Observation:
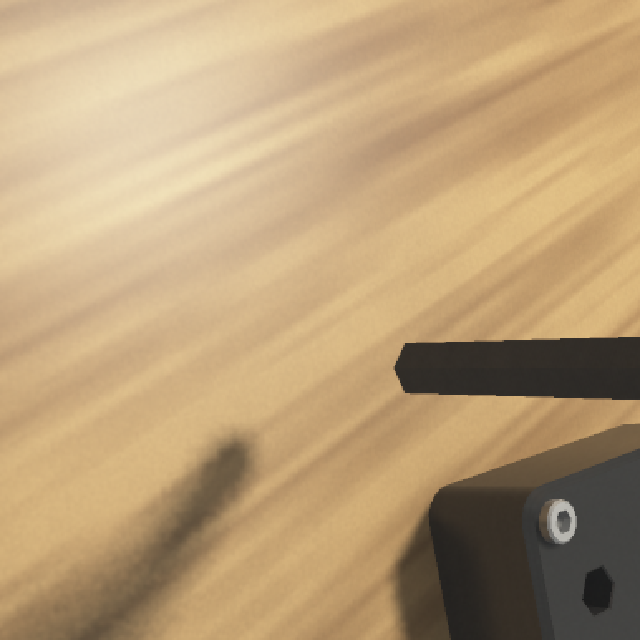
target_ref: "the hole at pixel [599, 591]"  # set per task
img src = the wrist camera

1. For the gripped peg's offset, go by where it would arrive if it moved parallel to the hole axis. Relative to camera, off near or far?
Near
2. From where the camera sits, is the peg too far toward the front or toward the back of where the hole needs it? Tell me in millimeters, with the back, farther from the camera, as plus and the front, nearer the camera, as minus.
-42 mm
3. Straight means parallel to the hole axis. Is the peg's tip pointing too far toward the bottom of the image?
No
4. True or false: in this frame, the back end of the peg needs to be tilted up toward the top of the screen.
True
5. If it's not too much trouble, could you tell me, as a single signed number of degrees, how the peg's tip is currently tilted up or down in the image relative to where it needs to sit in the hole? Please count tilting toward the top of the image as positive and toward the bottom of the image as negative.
+5°
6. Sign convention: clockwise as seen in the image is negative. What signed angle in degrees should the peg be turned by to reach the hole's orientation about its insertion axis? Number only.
10
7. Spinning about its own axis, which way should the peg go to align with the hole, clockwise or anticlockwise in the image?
It should go anticlockwise.
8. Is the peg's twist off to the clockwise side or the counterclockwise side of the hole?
clockwise
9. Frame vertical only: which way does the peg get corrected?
Toward the bottom
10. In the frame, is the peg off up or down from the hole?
up
